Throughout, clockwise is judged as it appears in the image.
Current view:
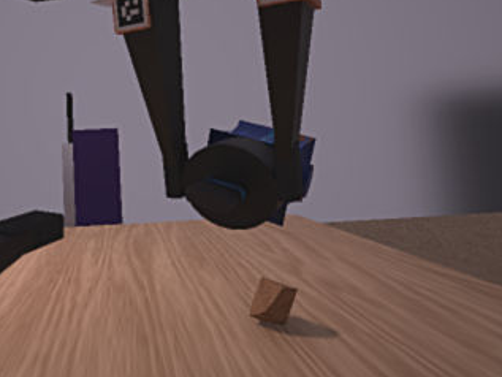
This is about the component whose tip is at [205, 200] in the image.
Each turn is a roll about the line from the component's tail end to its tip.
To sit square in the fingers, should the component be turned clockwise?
No

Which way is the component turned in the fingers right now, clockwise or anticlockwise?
Clockwise
